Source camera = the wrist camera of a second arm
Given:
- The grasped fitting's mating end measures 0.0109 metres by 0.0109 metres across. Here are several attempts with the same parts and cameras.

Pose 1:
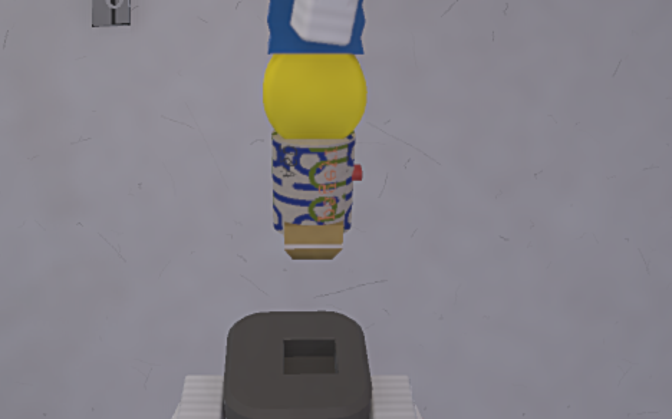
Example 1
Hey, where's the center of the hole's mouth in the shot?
(310, 355)
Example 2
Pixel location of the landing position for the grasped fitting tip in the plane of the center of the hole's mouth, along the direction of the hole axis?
(310, 354)

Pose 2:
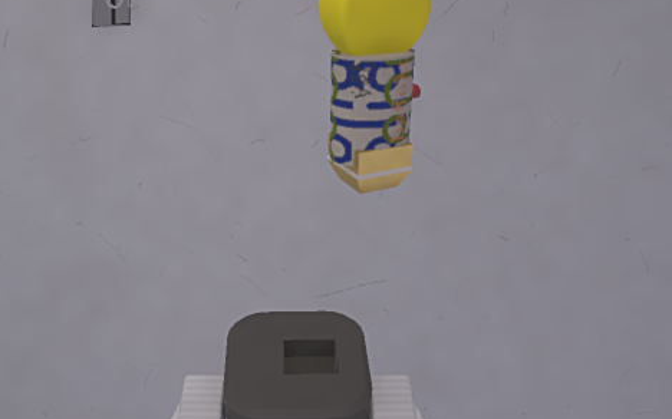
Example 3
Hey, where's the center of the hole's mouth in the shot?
(310, 355)
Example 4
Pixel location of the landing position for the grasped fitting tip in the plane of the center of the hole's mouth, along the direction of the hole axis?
(355, 363)

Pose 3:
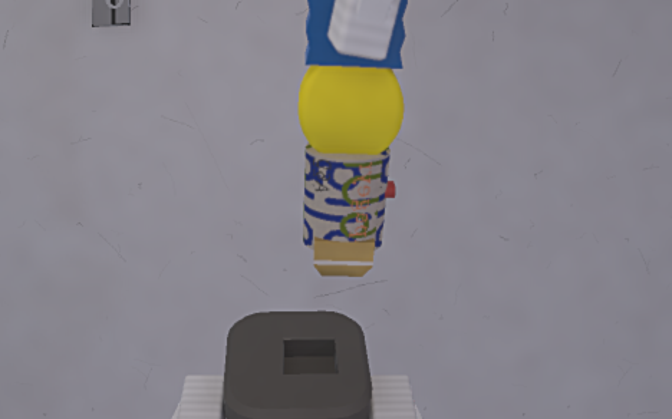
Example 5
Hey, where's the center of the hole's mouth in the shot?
(310, 355)
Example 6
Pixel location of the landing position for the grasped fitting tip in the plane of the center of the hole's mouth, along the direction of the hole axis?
(336, 366)

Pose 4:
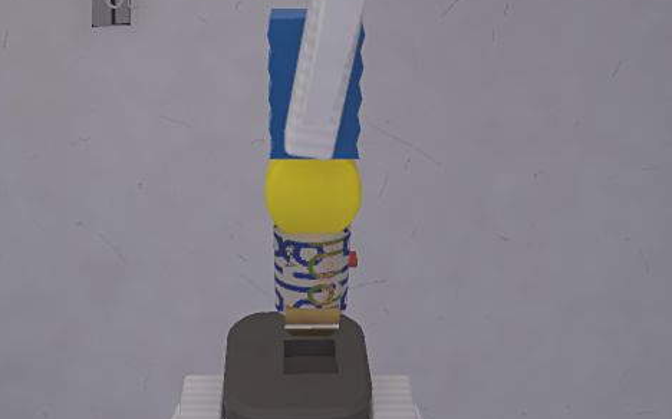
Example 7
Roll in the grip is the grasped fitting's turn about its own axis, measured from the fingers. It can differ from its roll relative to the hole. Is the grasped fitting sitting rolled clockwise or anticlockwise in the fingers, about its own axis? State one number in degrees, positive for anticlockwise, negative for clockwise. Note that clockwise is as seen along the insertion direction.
0
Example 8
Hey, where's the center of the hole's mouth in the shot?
(310, 355)
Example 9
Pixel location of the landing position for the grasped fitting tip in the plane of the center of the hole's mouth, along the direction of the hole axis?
(310, 355)
